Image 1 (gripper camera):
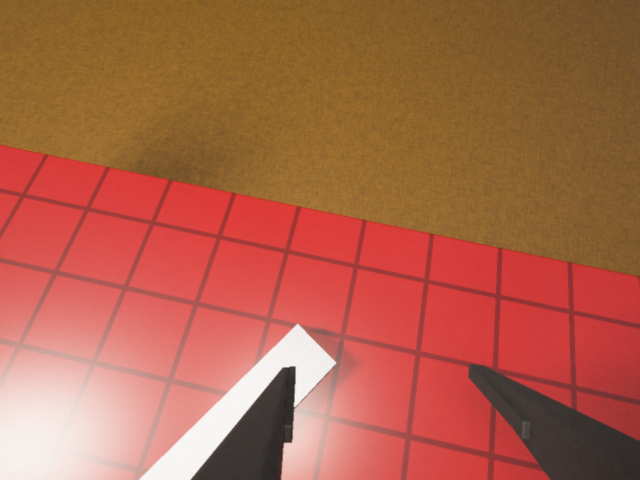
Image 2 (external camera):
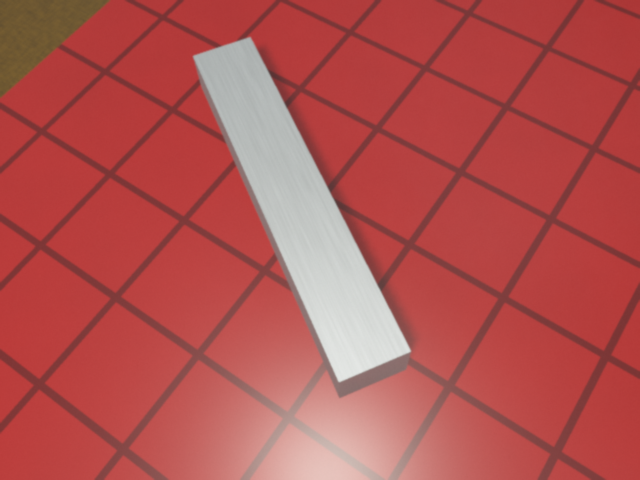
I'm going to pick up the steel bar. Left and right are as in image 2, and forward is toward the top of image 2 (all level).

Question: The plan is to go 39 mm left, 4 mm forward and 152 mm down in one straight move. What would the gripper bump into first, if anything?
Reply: The steel bar
